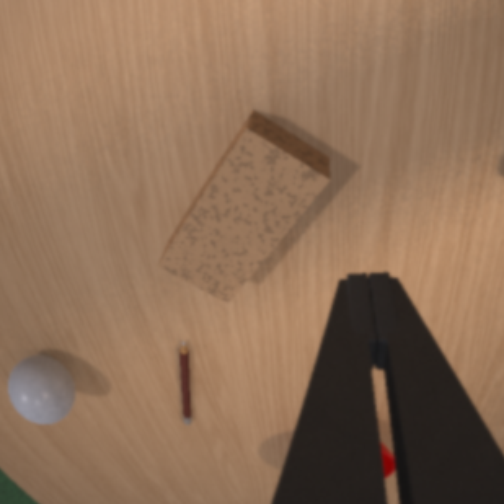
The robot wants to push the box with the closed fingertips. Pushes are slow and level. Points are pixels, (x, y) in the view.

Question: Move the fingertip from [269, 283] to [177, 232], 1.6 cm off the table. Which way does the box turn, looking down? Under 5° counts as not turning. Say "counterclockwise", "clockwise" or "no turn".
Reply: clockwise
